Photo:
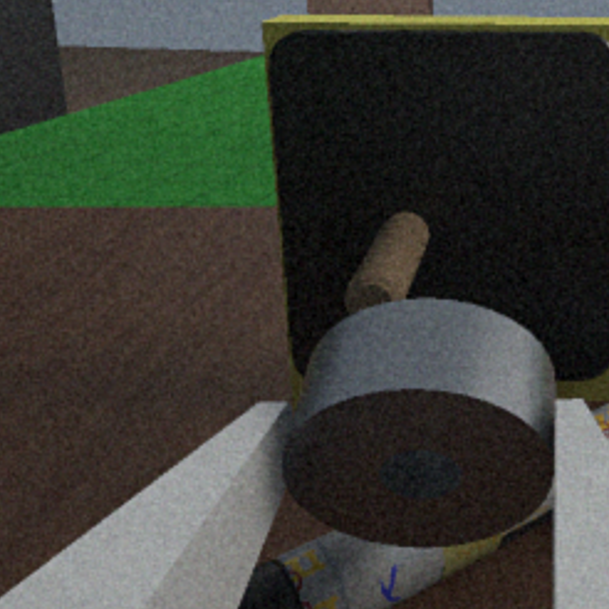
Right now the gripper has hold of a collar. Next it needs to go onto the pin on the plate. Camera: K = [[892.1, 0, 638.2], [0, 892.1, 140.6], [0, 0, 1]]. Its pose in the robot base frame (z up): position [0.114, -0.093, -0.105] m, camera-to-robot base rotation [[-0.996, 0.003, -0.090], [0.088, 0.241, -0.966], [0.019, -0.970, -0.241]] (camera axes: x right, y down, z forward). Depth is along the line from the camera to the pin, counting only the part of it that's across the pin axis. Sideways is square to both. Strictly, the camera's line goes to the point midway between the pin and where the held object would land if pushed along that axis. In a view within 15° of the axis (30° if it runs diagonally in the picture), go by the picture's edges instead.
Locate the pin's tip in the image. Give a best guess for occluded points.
(371, 303)
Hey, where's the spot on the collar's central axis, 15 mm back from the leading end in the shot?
(422, 464)
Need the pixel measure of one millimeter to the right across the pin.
5.3
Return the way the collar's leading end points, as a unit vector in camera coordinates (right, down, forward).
[-0.07, -0.58, 0.81]
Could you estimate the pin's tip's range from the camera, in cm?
18.3 cm
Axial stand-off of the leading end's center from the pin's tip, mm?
31.5 mm
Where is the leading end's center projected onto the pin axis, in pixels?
(331, 386)
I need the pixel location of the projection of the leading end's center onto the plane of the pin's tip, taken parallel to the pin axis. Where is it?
(455, 301)
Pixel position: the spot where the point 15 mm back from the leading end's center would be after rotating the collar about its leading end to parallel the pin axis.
(420, 434)
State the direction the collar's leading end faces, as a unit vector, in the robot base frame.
[0.00, -0.93, 0.37]
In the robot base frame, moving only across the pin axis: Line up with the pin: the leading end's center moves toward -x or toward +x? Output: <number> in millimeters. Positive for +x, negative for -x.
16.0
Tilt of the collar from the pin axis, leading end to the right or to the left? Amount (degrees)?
Left, 7 degrees
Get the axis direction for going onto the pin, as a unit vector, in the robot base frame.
[0.00, -1.00, 0.00]
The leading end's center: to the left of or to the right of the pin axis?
Right
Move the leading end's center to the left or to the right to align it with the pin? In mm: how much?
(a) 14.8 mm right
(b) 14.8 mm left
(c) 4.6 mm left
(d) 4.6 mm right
b
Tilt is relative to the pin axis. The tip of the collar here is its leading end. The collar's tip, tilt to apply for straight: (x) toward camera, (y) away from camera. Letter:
y
